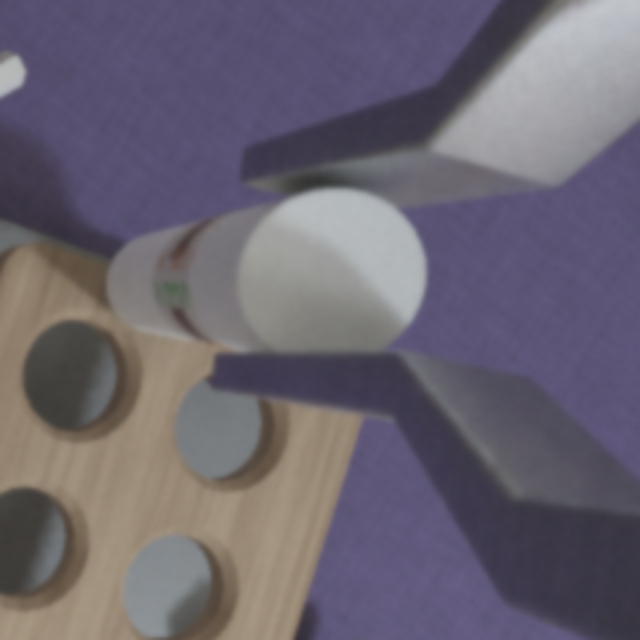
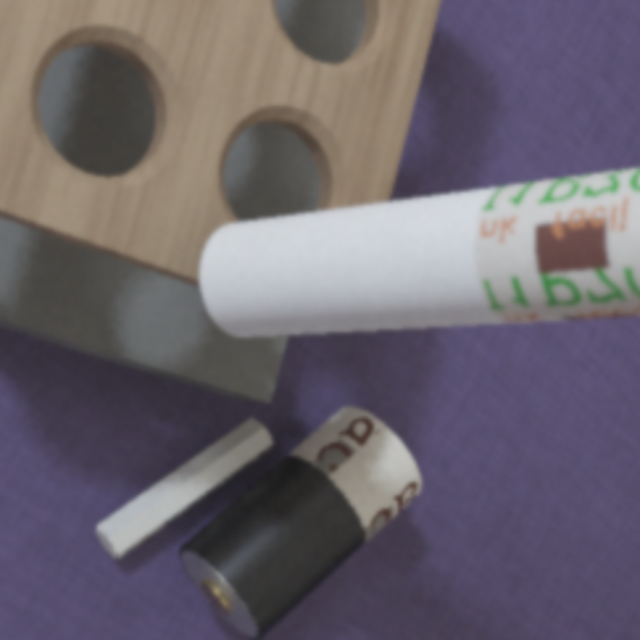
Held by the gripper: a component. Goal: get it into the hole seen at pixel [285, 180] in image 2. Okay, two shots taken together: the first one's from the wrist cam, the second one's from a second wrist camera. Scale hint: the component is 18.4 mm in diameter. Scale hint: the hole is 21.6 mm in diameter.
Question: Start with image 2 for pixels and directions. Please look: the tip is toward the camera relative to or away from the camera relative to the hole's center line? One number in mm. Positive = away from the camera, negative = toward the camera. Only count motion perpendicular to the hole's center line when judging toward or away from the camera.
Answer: -15.0

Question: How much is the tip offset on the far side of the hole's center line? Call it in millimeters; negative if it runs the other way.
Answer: -15.0
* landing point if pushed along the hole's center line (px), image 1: (142, 284)
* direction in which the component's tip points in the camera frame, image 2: [-0.76, 0.03, 0.65]
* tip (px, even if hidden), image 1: (156, 283)

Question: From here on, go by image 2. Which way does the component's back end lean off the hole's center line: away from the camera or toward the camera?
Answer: away

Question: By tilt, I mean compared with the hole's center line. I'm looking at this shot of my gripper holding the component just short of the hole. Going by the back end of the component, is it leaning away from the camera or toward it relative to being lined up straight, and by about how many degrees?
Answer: Away from the camera, 21°
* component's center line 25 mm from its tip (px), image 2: (358, 269)
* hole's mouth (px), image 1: (80, 375)
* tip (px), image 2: (235, 280)

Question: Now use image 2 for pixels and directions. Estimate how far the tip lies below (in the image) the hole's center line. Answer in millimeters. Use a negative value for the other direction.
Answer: 15.1
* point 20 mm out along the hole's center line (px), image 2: (348, 167)
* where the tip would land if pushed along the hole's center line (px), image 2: (221, 281)
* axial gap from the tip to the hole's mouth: 4.9 mm
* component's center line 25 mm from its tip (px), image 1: (184, 282)
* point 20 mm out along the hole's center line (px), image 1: (135, 379)
